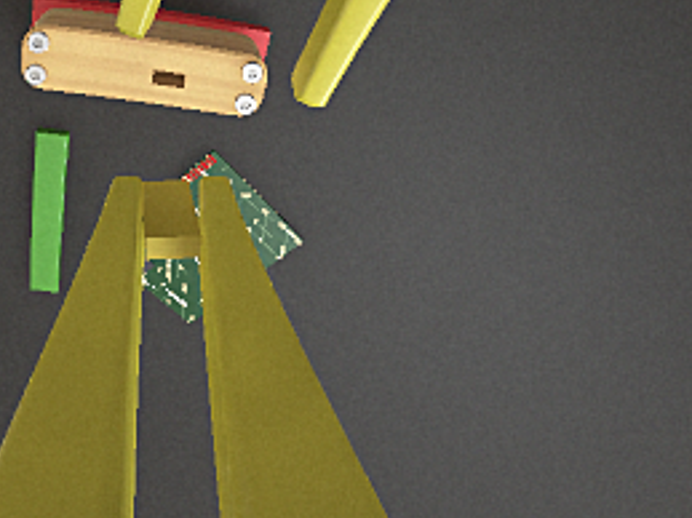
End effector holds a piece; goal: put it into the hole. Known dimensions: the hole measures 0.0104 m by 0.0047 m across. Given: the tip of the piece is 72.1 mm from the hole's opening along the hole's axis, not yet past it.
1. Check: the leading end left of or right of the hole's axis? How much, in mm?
0.0 mm
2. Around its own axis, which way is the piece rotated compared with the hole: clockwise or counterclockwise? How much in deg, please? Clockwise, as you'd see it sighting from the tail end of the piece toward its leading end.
counterclockwise, 9°
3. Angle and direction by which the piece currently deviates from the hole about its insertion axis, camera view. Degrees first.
9° counterclockwise
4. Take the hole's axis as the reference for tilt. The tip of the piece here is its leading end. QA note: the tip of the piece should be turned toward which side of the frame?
Right
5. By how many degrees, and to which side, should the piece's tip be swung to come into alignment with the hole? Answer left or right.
4 degrees, right
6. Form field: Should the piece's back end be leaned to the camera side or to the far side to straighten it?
The back end should be leaned 7° to the far side.
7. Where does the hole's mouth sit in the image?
(169, 79)
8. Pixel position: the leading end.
(165, 190)
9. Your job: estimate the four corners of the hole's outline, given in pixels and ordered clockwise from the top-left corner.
(153, 69), (186, 74), (184, 88), (151, 83)
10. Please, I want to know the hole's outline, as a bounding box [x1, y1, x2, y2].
[151, 69, 186, 88]
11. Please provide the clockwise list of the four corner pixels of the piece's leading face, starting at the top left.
(141, 181), (188, 180), (188, 198), (142, 200)
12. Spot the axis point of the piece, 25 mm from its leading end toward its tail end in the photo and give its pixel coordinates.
(172, 243)
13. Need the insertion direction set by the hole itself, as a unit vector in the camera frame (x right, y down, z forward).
[-0.08, -0.54, 0.84]
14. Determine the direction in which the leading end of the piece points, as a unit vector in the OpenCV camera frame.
[-0.15, -0.45, 0.88]
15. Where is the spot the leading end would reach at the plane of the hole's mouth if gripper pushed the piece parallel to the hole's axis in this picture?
(169, 79)
